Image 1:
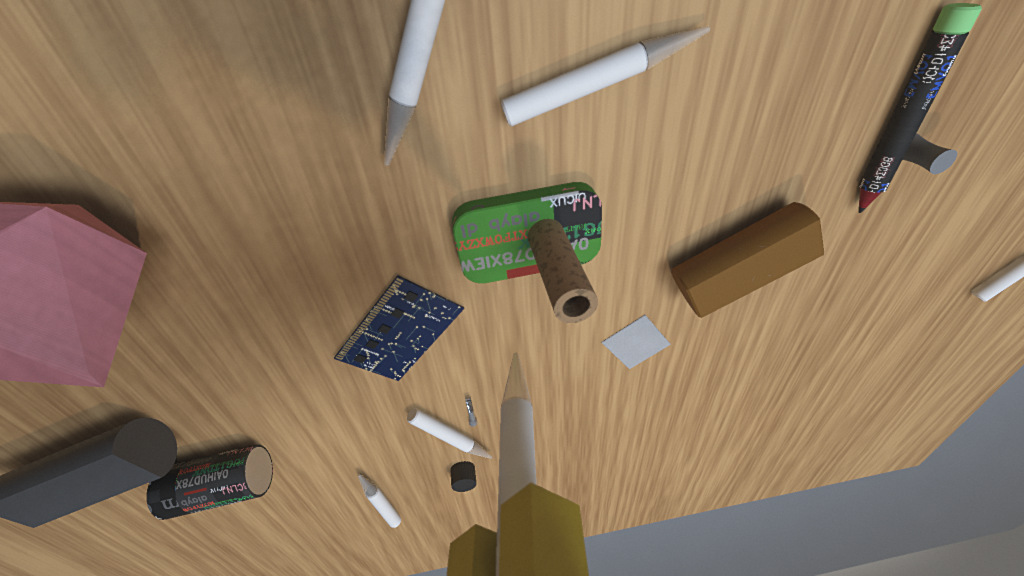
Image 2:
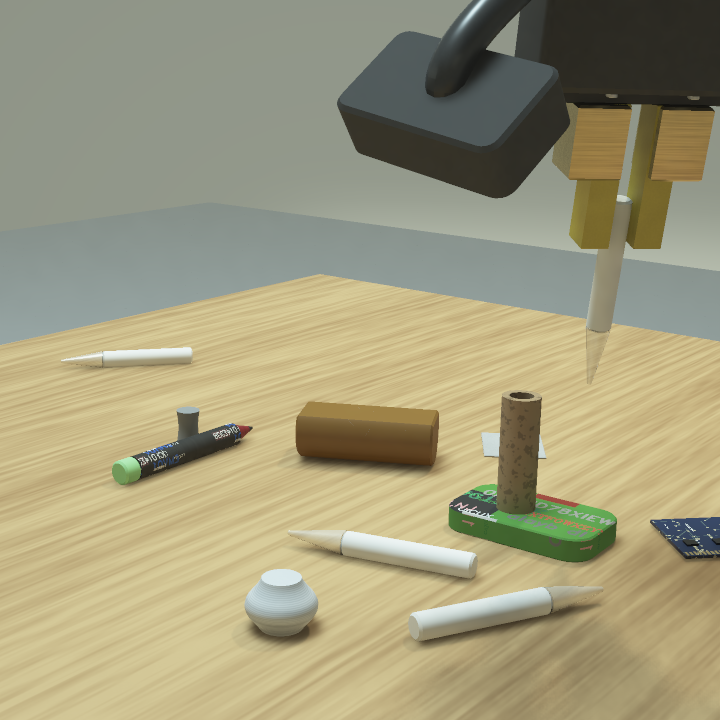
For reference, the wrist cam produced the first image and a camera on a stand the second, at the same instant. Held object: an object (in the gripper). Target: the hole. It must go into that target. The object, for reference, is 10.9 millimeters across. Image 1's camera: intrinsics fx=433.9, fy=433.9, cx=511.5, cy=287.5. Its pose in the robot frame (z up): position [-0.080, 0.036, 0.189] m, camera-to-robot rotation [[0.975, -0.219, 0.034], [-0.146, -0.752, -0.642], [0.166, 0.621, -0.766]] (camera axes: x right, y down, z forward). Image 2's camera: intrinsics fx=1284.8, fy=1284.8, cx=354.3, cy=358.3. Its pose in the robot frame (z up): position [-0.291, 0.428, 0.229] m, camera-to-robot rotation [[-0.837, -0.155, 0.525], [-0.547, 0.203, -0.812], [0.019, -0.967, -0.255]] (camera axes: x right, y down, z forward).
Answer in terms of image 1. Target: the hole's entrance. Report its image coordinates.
(576, 306)

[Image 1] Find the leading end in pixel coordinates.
(516, 354)

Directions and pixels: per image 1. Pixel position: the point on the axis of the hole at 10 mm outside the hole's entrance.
(583, 323)

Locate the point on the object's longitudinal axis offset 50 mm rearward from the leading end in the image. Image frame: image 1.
(517, 465)

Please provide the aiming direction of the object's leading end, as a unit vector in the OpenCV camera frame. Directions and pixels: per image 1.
[0.00, -0.54, 0.84]

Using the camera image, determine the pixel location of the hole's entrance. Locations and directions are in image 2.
(521, 395)

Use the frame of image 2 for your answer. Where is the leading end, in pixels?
(589, 383)

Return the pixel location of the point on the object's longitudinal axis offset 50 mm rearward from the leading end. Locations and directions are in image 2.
(606, 280)

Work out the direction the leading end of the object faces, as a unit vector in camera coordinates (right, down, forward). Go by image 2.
[-0.07, 0.90, 0.44]

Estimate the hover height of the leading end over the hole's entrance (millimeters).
8.1 mm

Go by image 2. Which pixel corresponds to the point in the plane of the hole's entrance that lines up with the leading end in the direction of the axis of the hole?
(587, 400)

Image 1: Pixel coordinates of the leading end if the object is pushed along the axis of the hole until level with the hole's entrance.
(512, 340)

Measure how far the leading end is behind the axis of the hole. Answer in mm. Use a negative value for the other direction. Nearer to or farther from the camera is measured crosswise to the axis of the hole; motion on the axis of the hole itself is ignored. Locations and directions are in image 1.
7.3

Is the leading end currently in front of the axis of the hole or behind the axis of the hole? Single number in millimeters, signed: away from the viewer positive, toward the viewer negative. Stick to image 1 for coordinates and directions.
7.3

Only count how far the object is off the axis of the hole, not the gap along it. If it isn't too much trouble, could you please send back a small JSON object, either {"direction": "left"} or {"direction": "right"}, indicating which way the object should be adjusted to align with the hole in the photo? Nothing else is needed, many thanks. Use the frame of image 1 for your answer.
{"direction": "right"}

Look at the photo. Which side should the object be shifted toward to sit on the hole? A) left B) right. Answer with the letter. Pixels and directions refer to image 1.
B

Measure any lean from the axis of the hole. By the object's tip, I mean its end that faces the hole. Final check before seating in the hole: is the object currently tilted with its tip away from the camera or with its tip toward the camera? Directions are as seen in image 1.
It is tilted with its tip 9° away from the camera.

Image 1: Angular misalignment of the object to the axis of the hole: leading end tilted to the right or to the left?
right

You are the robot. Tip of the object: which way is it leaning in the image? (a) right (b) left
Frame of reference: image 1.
a

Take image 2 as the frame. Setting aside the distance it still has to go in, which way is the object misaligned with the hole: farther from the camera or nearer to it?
Nearer

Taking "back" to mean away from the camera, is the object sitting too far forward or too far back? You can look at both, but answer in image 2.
too far forward

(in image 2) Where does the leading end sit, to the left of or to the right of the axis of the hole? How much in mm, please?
right, 29.6 mm

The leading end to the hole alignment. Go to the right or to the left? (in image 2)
left
